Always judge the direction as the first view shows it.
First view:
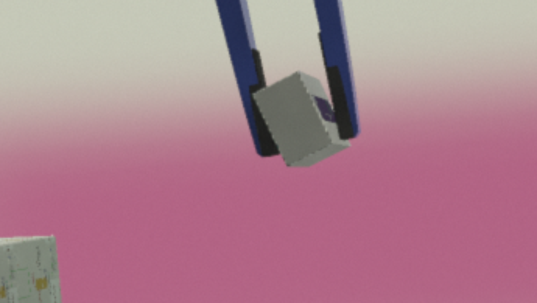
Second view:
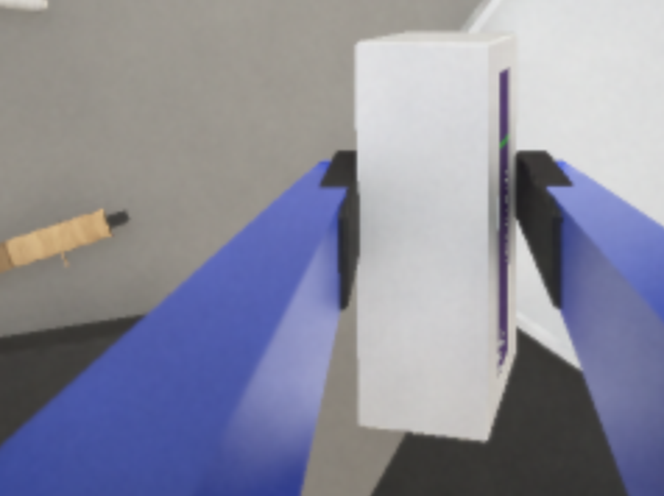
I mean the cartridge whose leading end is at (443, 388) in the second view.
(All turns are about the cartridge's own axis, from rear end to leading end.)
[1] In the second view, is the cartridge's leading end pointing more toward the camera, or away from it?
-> Away

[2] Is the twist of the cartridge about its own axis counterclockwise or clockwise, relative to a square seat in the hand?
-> Counterclockwise
